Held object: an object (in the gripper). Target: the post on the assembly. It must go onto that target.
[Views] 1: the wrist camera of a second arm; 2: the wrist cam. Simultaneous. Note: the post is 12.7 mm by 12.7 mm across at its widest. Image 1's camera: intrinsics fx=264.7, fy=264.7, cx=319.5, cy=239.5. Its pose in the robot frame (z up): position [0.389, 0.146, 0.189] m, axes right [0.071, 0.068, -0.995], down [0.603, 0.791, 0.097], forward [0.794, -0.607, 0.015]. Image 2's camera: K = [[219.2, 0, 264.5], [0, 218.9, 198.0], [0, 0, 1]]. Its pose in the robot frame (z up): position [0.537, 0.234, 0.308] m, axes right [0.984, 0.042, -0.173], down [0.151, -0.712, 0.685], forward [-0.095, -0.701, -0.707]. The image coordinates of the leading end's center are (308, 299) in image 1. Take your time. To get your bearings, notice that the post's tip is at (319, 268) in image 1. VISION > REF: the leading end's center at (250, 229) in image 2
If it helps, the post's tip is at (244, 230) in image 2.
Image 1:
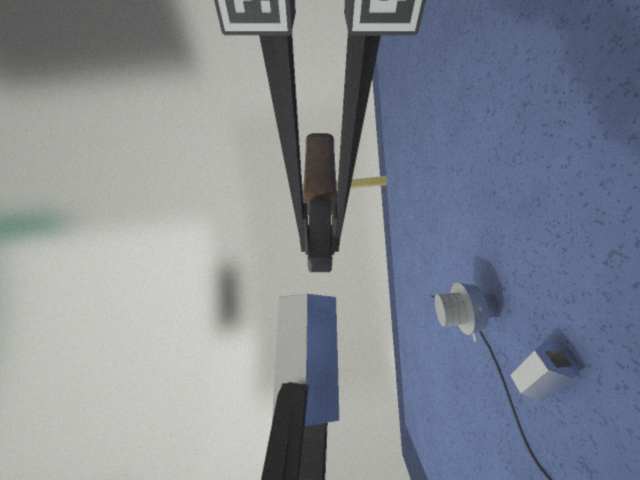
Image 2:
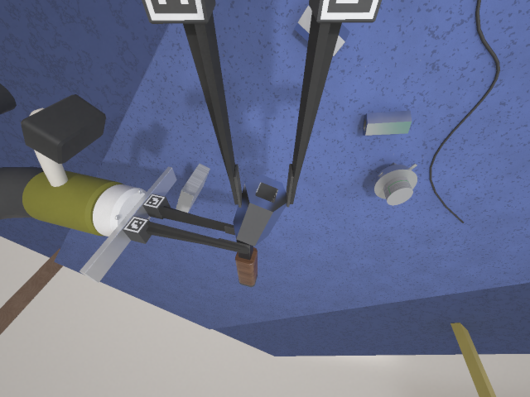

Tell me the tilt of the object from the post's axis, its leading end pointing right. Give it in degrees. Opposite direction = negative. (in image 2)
-14
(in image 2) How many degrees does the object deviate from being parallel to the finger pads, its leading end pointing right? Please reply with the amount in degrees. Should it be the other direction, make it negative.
-16
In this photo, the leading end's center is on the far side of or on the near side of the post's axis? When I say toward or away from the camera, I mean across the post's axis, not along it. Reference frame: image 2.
Near side
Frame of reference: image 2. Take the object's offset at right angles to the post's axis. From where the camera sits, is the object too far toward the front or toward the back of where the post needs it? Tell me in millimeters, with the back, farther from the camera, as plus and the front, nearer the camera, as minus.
-8.4 mm
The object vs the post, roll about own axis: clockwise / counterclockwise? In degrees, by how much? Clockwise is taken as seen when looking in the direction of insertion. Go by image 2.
1° clockwise
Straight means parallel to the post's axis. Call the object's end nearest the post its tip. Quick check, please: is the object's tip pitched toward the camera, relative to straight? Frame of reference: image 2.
No
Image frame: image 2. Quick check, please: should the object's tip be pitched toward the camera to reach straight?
Yes
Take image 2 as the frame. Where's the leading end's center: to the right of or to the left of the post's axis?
Right
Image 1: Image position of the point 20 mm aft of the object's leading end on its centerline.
(307, 342)
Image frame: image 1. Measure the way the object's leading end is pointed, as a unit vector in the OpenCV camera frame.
[0.00, -0.92, 0.39]
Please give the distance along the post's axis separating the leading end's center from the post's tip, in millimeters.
13.6
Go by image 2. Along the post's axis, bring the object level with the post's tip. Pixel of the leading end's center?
(250, 237)
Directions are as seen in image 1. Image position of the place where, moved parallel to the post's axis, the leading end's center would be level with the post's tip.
(308, 275)
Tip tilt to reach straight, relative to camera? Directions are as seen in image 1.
15° away from the camera.
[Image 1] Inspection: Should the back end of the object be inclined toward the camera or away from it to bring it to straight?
The back end should be inclined 15° toward the camera.
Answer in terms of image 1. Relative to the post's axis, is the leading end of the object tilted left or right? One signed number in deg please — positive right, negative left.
-1
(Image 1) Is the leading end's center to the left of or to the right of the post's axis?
Left
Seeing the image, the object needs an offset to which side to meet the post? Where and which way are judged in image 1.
The right
